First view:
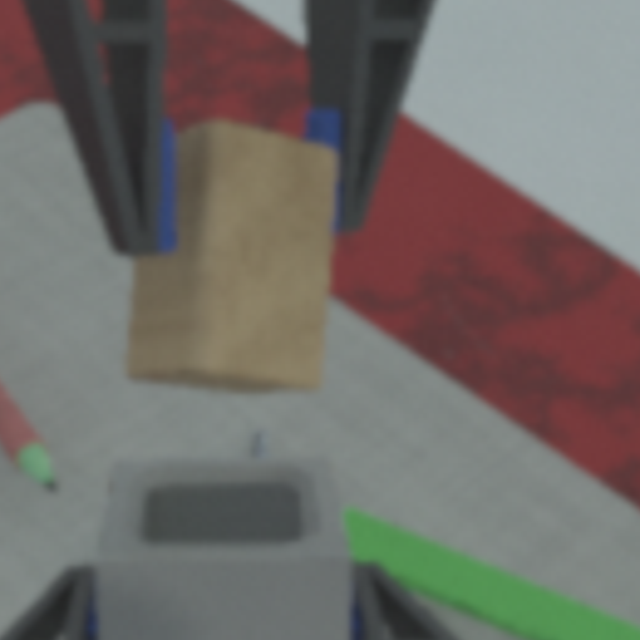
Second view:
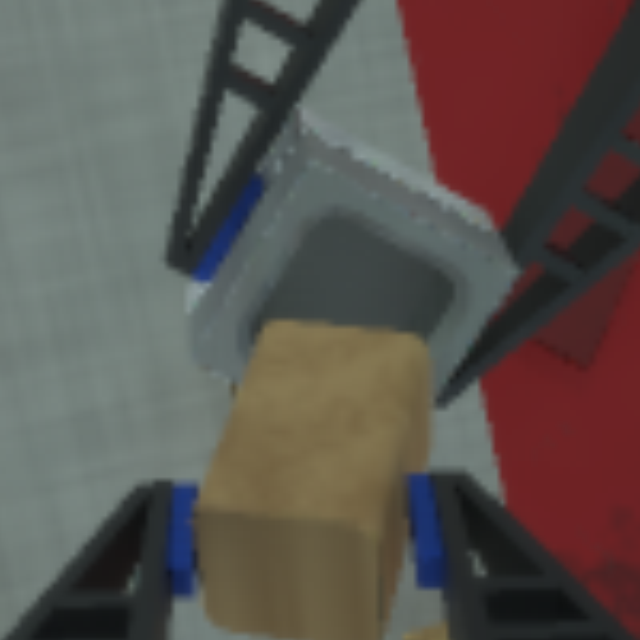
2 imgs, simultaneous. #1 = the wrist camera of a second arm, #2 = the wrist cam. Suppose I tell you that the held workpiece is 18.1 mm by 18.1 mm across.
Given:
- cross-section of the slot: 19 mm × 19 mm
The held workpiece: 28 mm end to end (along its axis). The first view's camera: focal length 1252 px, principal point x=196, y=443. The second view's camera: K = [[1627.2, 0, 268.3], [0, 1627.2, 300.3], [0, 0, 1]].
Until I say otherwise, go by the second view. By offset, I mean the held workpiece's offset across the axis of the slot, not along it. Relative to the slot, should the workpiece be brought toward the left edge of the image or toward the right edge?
It should be brought toward the right edge.
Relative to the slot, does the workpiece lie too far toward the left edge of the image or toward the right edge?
It lies too far toward the left edge.
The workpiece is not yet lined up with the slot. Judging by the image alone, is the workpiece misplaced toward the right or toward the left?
Toward the left
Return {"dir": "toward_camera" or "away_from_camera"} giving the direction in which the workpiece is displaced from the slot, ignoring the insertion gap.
{"dir": "away_from_camera"}
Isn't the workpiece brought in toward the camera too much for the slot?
No
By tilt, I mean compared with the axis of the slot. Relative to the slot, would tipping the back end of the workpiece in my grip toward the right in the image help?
Yes
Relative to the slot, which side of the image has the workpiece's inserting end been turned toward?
Right
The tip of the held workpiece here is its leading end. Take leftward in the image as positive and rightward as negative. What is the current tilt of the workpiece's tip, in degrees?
-20°
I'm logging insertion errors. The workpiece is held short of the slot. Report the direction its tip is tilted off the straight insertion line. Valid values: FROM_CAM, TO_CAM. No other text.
TO_CAM
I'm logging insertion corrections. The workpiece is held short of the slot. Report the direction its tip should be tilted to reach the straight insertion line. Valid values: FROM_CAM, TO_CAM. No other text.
FROM_CAM
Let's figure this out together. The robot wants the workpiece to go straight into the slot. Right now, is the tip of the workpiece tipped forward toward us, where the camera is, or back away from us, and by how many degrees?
Forward toward us, 15 degrees.
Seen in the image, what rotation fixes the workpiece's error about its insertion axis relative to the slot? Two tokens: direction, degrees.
clockwise 33
